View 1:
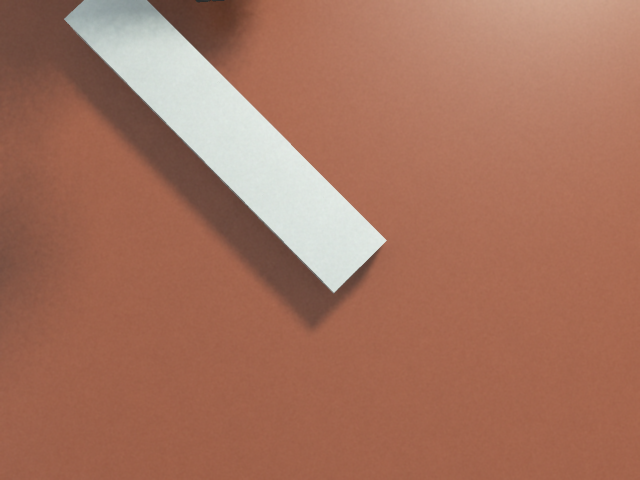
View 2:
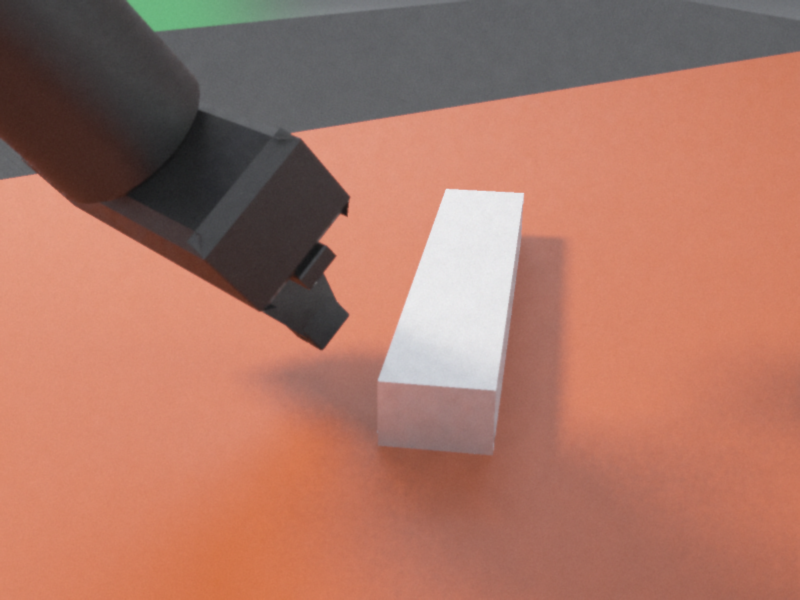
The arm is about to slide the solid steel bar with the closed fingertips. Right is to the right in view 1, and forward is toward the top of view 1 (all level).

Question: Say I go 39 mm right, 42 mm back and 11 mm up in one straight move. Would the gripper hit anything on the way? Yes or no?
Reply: No
